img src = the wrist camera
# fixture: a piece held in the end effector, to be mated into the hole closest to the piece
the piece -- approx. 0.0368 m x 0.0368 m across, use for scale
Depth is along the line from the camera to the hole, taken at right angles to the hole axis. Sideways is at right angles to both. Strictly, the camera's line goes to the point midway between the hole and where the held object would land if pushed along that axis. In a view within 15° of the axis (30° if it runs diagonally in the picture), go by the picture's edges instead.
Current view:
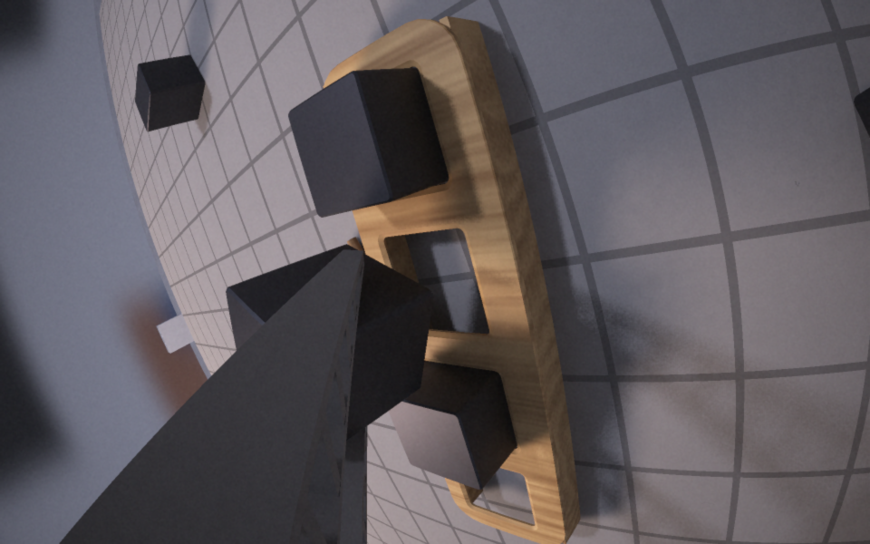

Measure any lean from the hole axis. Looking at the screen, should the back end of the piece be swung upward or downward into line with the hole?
downward

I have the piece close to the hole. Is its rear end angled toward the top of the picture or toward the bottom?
Top

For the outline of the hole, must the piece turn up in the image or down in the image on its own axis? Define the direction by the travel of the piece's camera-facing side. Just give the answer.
Up

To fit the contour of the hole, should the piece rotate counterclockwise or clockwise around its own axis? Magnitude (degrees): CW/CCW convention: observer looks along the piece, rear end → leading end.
Counterclockwise, 26°
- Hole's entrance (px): (432, 285)
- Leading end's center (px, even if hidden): (383, 316)
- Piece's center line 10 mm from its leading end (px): (358, 329)
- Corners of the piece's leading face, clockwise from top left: (347, 244), (433, 292), (420, 387), (346, 334)
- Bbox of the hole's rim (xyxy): [380, 228, 489, 337]
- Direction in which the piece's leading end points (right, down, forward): [0.63, -0.31, 0.71]
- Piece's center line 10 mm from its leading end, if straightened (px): (359, 331)
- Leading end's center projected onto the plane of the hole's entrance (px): (431, 285)
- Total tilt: 4°
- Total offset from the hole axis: 0 mm
